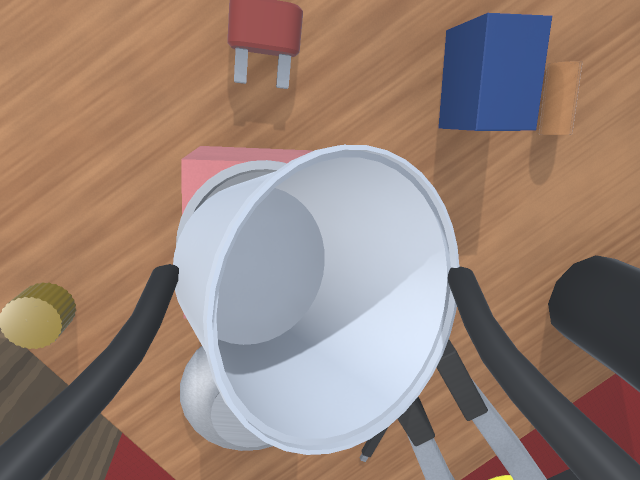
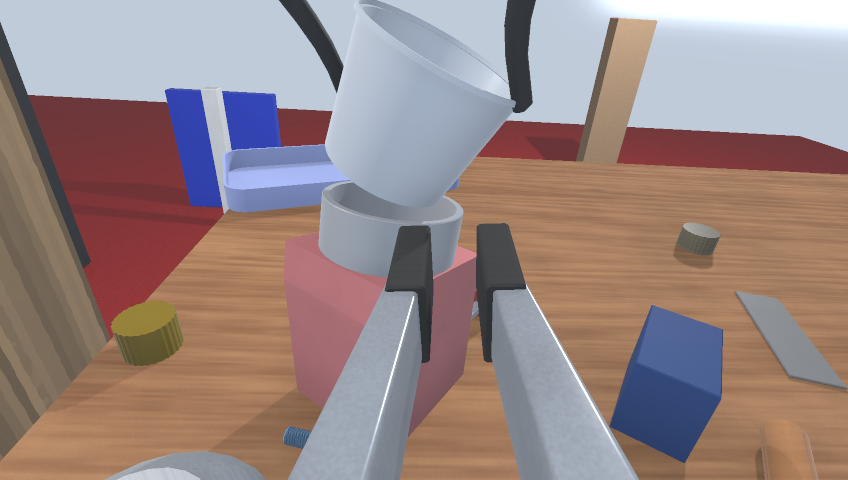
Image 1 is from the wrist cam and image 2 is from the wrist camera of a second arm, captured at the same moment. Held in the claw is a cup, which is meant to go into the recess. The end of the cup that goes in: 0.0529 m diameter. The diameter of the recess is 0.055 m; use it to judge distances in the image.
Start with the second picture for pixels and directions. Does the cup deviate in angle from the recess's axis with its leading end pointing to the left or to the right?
left
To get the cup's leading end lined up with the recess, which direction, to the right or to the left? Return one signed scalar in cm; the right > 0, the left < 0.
0.5
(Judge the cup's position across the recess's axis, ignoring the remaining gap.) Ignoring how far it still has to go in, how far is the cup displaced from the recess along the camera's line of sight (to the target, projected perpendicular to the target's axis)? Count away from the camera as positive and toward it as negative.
-1 mm
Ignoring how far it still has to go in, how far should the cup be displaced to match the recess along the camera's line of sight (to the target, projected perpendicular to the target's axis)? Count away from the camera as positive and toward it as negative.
+1 mm
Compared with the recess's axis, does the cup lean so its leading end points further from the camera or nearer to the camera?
further
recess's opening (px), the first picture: [266, 248]
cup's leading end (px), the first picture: [257, 265]
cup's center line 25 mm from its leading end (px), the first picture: [296, 280]
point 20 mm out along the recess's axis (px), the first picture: [269, 256]
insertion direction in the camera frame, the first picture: [-0.17, -0.12, 0.98]
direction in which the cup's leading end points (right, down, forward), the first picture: [-0.55, -0.11, 0.83]
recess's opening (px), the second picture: [394, 199]
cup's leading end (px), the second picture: [386, 166]
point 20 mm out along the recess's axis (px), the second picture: [400, 153]
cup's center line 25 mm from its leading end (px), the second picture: [412, 113]
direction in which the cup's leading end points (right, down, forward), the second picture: [-0.46, 0.72, 0.52]
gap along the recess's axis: 1.4 cm
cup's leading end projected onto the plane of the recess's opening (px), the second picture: [382, 198]
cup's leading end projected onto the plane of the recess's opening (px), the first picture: [255, 258]
